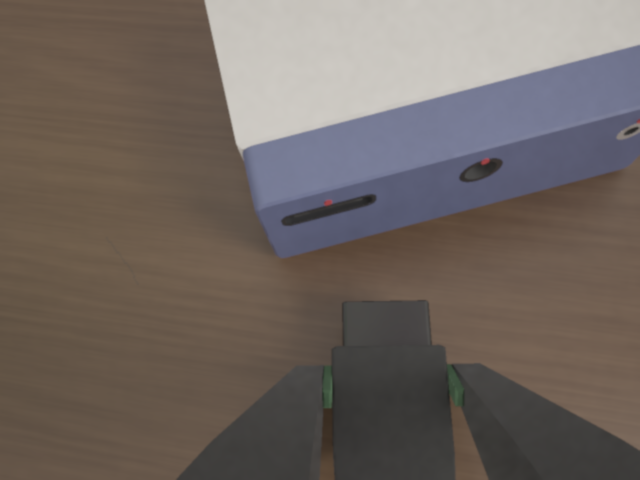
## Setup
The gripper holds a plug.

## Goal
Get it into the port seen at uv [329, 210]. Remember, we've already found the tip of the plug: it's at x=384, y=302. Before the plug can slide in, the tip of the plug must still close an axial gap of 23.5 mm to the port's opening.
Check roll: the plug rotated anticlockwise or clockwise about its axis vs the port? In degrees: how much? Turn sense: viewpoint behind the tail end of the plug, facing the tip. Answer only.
2° clockwise

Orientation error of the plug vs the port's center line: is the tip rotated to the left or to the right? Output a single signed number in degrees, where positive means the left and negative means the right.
-14

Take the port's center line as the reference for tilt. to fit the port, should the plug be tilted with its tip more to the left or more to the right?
left

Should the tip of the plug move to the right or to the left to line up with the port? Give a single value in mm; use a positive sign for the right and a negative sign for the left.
-7.0

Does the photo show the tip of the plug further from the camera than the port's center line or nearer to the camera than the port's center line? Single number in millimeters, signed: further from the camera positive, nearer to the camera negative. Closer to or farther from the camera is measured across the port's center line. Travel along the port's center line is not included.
+13.5

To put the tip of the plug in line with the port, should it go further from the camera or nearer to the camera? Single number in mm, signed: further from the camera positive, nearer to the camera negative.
-13.5

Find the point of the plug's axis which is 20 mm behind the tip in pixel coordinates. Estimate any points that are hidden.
x=388, y=381

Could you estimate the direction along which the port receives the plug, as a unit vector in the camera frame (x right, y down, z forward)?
[-0.24, -0.90, 0.37]

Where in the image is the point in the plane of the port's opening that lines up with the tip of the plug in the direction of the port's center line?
x=360, y=222

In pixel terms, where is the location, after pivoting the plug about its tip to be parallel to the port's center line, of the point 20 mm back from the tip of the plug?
x=408, y=379
